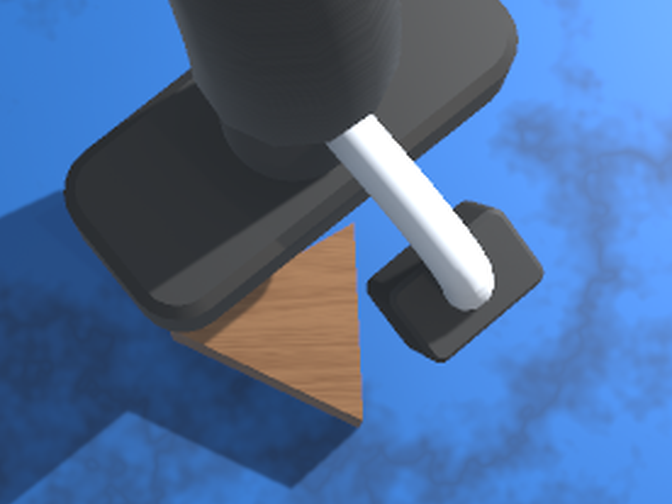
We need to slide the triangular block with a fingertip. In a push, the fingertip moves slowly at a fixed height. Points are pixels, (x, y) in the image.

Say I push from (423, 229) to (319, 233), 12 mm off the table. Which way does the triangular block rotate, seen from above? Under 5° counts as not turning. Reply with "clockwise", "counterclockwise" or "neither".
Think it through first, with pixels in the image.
In the image, it goes mostly left.
The center of mass is at (294, 329).
The push's line passes above the center of mass.
Pushing left, above the center of mass, turns it counterclockwise.
Answer: counterclockwise
